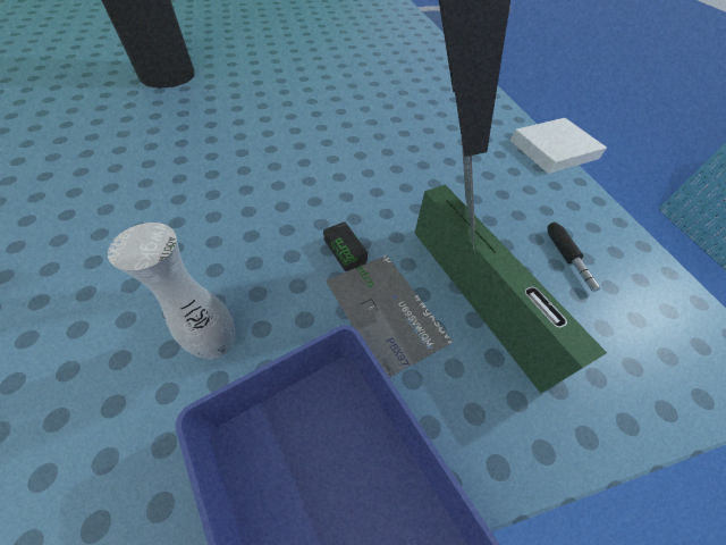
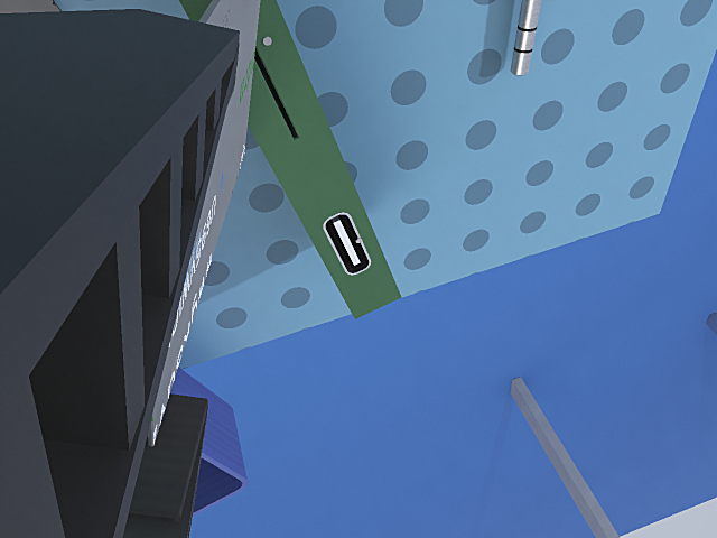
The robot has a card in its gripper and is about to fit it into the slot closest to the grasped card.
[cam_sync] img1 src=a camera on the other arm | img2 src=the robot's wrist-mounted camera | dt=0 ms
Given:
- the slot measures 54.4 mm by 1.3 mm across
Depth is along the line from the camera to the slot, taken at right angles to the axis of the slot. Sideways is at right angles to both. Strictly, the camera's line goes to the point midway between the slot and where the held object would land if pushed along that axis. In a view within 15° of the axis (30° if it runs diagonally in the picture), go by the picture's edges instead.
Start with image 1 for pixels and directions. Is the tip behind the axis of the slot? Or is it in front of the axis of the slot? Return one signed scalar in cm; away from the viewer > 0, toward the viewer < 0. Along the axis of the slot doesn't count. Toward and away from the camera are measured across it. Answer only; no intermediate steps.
0.0

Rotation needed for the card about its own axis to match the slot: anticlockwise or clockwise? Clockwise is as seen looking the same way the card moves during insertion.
anticlockwise

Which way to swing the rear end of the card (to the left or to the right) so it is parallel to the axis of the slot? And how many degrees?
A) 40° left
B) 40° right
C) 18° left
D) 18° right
D

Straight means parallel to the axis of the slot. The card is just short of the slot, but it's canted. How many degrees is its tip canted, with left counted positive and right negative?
-18°
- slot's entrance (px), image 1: (469, 224)
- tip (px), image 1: (470, 223)
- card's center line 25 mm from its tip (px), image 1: (468, 194)
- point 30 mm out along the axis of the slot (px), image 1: (484, 189)
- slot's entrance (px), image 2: (252, 47)
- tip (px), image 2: (253, 51)
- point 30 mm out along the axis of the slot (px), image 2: (281, 113)
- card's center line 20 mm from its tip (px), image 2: (238, 88)
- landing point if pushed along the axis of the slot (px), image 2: (251, 48)
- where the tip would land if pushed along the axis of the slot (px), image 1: (469, 224)
